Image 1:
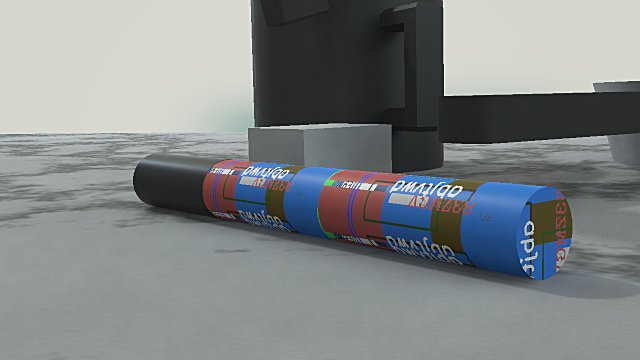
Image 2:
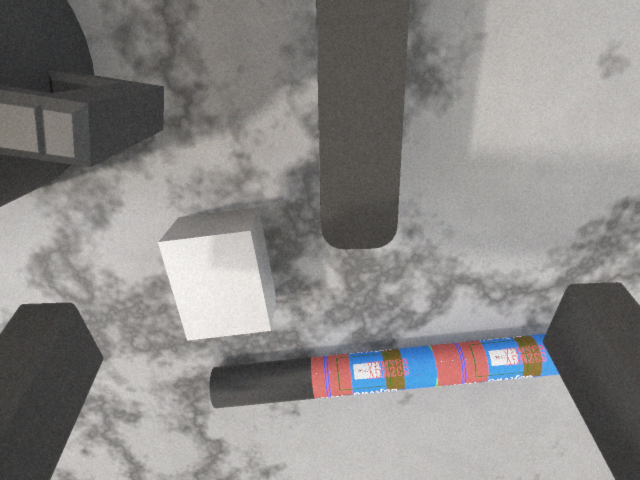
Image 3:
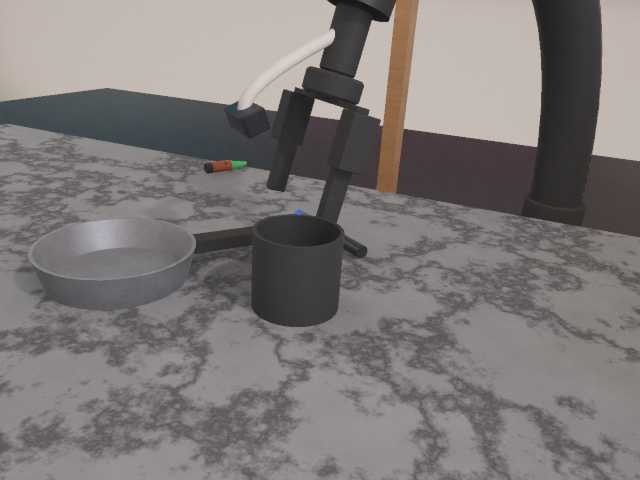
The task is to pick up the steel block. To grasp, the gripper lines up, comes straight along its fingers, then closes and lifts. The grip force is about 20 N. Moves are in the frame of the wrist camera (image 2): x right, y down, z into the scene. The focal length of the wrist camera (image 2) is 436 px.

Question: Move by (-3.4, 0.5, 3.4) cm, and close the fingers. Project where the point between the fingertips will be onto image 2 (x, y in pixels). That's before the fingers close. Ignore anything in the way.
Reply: (215, 317)

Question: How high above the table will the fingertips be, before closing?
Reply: 3.0 cm

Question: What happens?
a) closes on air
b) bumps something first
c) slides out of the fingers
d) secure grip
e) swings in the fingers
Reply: a
